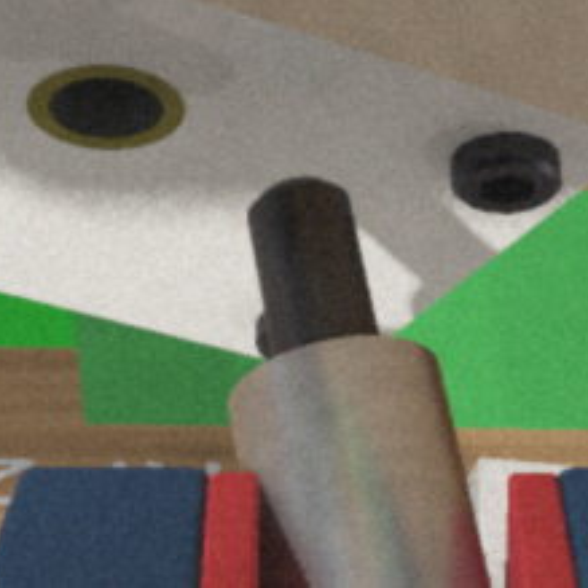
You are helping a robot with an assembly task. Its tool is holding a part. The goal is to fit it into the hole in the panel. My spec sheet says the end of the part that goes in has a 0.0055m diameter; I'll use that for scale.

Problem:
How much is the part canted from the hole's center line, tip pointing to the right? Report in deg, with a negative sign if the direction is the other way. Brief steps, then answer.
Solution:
Tip at [295, 195]
20 mm back along its center line: [370, 561]
If it were straight, that would be at [294, 567]
The difference has a component of 75.4 px to the right
At about 21.19 px/mm, that's 75.4 / 21.19 = 3.6 mm
Its rear end leans asin(3.6 / 20) = 10° that way, so its tip points to the left
=> -10
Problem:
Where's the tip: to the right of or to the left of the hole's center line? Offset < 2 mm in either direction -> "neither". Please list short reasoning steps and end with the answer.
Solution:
Tip at [295, 195], hole at [106, 108]
Gap along the axis ≈ 5.5 mm
Pushed straight in, it lands at [295, 106]
Its miss has a component of 189.6 px to the right
Scale that way ≈ 18.66 px/mm
Offset = 189.6 / 18.66 = 10.2 mm
=> right
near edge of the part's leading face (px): [297, 176]
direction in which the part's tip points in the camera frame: [-0.18, -0.78, 0.60]
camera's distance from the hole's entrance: 13.0 cm
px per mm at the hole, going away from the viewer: 9.9
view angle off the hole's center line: 58°
